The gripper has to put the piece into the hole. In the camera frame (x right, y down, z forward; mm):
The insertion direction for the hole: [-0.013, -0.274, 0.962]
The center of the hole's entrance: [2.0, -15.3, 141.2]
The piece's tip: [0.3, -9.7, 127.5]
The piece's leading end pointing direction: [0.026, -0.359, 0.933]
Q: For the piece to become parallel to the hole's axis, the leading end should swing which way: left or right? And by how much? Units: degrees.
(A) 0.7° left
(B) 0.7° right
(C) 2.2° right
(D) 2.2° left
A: D

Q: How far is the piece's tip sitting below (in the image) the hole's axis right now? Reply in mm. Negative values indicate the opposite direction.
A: 1.6

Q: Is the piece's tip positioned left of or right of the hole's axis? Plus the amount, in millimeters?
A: left, 1.9 mm

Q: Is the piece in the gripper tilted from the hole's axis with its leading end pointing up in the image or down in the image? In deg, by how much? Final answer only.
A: up, 5.2°
